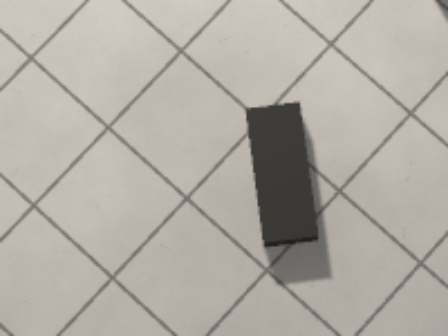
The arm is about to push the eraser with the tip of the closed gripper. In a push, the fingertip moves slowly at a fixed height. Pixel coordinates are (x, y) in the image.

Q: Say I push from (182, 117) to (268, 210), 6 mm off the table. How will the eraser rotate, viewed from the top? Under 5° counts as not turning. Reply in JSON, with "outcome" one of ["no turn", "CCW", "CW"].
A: {"outcome": "CCW"}
